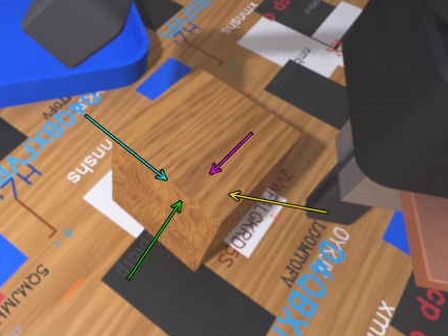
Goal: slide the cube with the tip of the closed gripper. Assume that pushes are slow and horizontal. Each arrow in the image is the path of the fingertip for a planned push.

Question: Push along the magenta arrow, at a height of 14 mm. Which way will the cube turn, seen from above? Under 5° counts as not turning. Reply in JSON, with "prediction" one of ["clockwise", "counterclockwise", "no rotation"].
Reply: {"prediction": "no rotation"}
